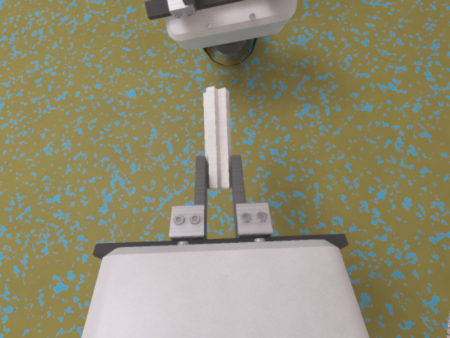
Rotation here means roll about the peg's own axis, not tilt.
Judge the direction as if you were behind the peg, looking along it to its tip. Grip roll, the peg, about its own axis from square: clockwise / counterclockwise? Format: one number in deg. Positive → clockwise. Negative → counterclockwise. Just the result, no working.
-26.7
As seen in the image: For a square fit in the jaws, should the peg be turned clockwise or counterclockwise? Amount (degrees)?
26.7 degrees clockwise
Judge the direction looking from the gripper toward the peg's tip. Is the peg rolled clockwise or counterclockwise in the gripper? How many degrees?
26.7 degrees counterclockwise
